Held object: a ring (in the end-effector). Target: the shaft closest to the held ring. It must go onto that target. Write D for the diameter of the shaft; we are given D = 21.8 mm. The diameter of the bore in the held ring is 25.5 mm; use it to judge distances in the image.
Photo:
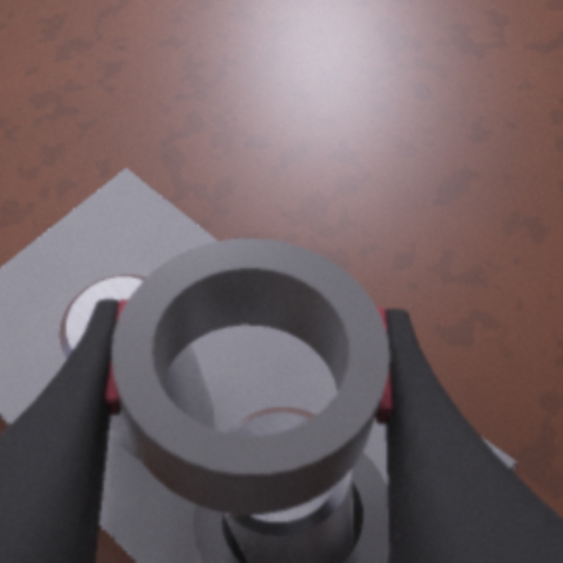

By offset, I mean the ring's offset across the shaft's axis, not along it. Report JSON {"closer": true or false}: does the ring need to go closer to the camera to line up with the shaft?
{"closer": true}
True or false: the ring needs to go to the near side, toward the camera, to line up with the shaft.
True
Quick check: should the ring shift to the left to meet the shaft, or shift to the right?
It should shift to the right.
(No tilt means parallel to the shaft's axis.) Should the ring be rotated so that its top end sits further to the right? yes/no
no
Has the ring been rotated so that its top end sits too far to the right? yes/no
yes
